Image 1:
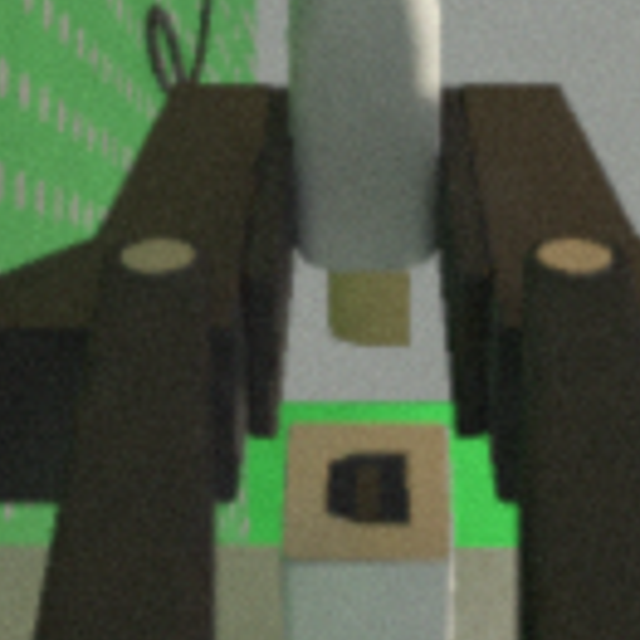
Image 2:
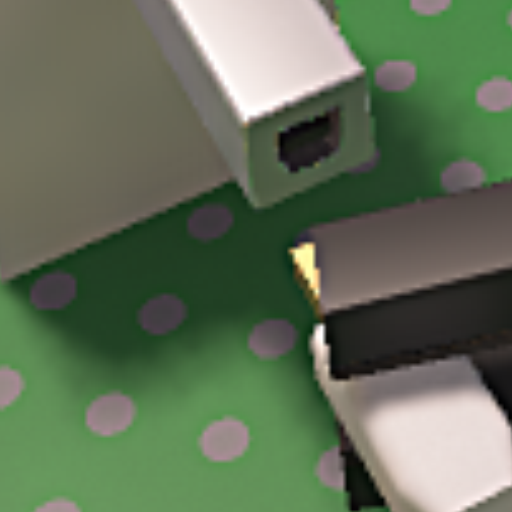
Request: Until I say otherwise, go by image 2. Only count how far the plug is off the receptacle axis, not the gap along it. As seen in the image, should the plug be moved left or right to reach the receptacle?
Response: Right
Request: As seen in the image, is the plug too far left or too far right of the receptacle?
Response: Too far left
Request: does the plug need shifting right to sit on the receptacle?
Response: yes
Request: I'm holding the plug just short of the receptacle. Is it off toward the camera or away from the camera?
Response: It's off toward the camera.
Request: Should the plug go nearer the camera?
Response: No
